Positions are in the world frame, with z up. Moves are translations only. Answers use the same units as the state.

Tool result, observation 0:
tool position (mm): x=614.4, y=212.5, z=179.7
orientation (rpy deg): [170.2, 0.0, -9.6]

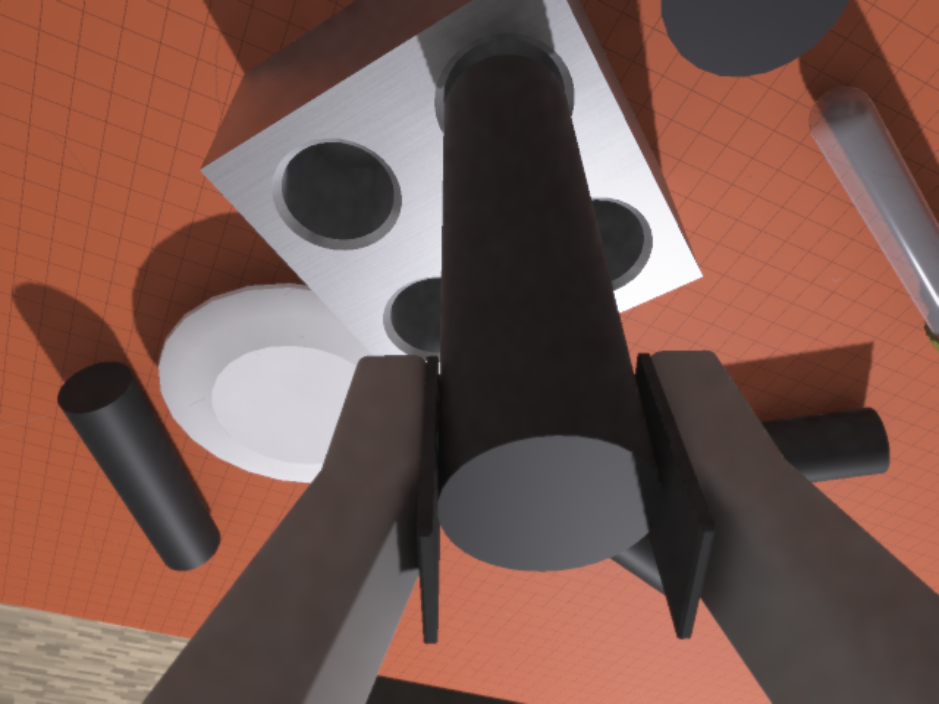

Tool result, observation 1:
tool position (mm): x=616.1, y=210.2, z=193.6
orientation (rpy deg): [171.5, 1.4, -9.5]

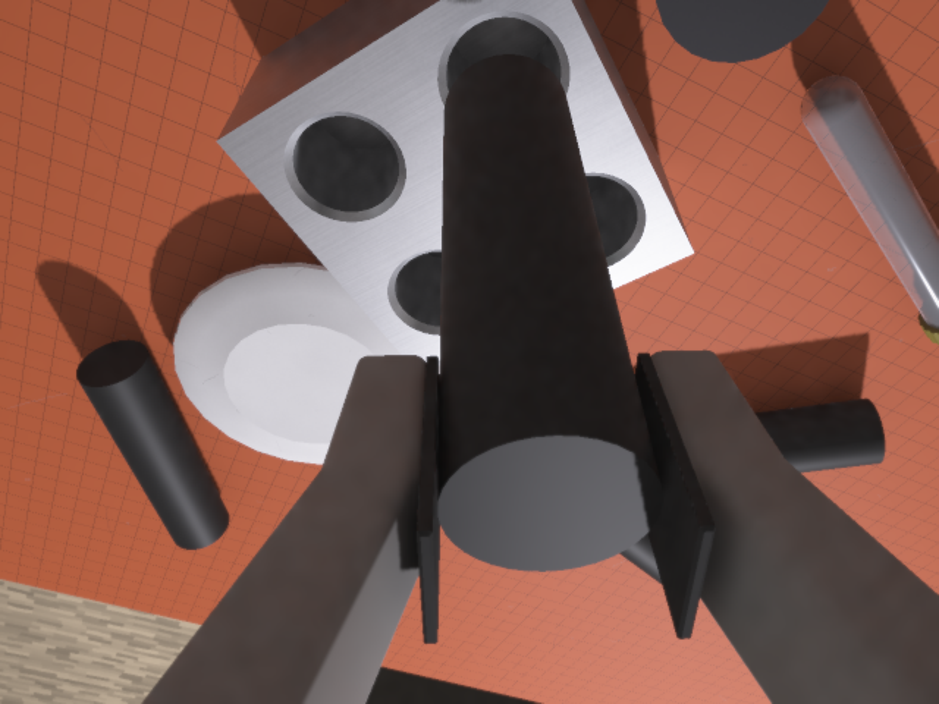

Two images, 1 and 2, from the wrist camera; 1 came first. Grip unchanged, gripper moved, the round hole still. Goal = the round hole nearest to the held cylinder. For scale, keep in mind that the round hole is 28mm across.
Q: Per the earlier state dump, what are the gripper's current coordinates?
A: x=616.1, y=210.2, z=193.6
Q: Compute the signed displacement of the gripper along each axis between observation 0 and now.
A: x=1.7, y=-2.3, z=13.9
